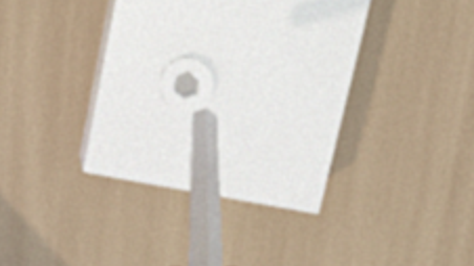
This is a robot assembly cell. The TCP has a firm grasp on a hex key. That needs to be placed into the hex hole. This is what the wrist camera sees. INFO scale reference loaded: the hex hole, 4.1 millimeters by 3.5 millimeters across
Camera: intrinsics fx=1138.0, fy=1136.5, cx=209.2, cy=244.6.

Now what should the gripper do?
Swing the hex key's rear end 8° right and 17° toward the top of the picture, pivoting on its tip. Turn it 4° clockwise, as seen from its rear end. Shift the hex key 1 mm right and 1 mm toward the top of the picture. Then guide it straight in.

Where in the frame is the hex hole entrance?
(186, 85)

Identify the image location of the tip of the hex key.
(204, 119)

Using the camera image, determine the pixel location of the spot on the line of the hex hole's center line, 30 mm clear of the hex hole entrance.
(219, 117)

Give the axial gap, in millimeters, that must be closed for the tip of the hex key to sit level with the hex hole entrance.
Hard to tell when looking along the axis: roughly 16 to 35 mm. A side view would settle it.

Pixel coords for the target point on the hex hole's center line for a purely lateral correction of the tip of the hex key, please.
(210, 109)
